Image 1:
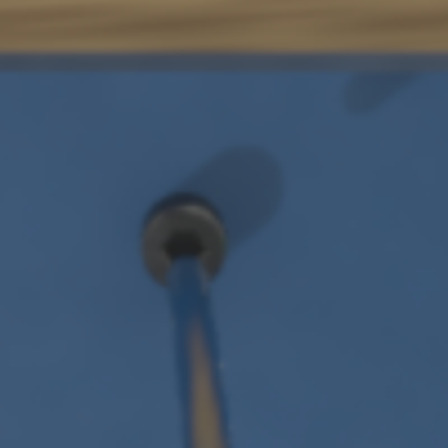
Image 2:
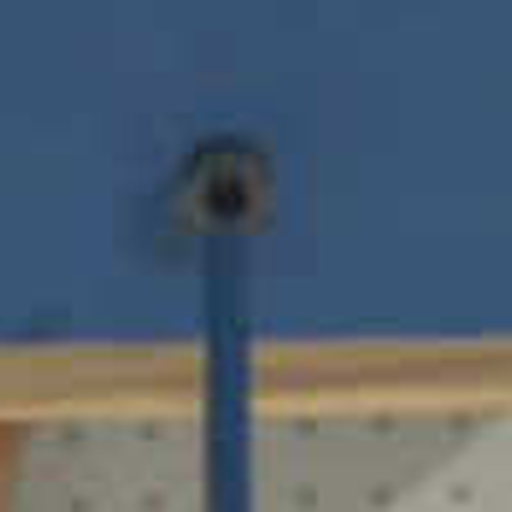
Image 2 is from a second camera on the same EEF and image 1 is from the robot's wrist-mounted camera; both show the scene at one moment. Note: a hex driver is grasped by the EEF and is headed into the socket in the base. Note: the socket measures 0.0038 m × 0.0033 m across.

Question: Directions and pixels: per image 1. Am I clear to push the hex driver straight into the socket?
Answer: Yes. It's lined up and straight, so push it straight in.
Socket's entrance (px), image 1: (184, 250)
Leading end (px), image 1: (186, 274)
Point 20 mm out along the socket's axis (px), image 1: (192, 326)
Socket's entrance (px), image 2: (226, 201)
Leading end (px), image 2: (226, 235)
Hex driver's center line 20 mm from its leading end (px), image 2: (227, 344)
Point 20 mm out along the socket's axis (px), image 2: (227, 304)
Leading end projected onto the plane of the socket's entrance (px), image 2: (226, 202)
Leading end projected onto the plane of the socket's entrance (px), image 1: (184, 249)
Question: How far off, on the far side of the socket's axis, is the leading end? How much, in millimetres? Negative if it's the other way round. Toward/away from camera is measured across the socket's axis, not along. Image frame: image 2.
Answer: 0.0
